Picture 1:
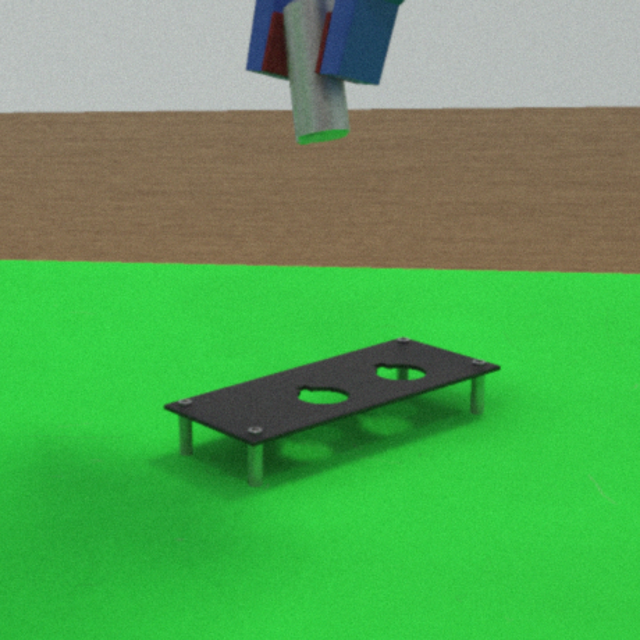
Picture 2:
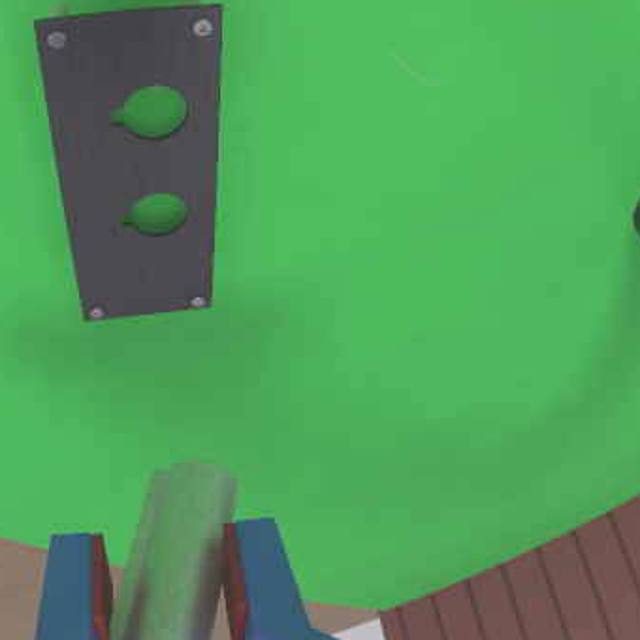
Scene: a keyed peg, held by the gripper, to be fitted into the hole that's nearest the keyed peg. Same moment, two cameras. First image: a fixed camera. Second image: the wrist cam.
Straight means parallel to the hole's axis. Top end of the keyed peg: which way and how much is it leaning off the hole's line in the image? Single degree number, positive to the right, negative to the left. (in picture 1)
-6.9°
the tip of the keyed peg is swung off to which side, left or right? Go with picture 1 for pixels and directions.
right
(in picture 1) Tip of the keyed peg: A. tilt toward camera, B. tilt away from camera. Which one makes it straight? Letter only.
B
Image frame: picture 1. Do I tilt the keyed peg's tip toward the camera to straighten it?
No.
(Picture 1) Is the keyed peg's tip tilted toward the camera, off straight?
Yes.
